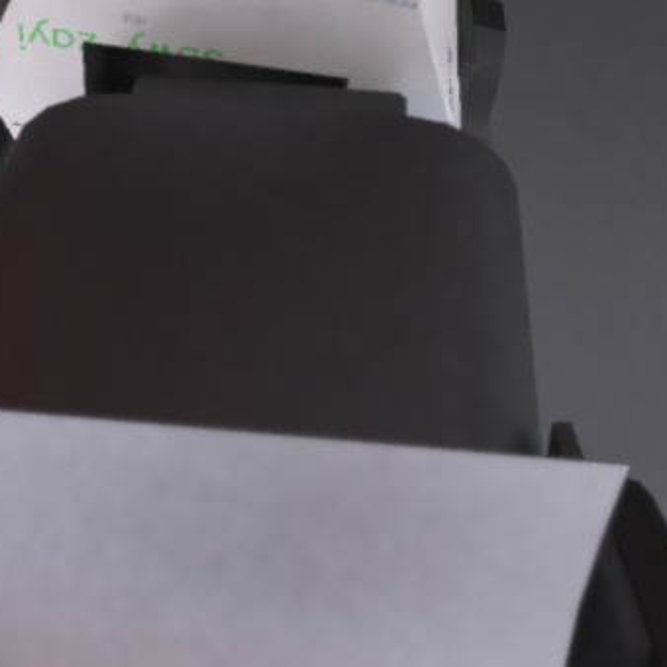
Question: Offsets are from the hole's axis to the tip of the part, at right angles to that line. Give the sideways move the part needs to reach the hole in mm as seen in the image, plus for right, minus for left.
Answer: -7.0 mm

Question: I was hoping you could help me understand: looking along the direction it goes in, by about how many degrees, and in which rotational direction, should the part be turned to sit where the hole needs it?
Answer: 4° clockwise
